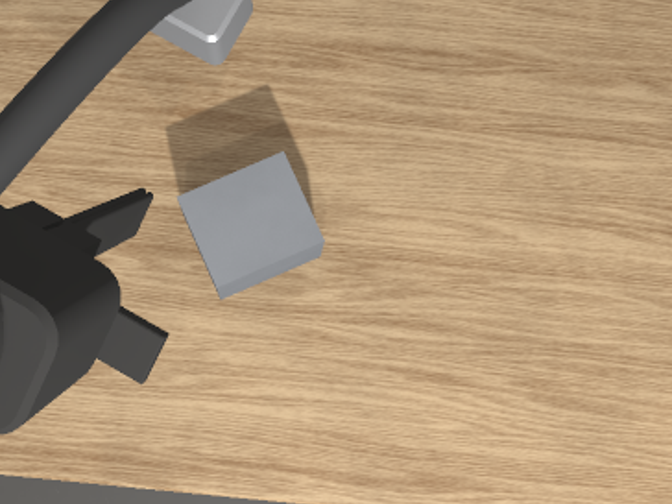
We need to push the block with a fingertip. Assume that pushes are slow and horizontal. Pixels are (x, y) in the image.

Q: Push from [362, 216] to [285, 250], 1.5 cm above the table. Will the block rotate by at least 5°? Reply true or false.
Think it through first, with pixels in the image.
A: In the image, it goes mostly left.
The center of mass is at [251, 227].
The push's line passes below the center of mass.
Pushing left, below the center of mass, turns it clockwise.
Answer: true
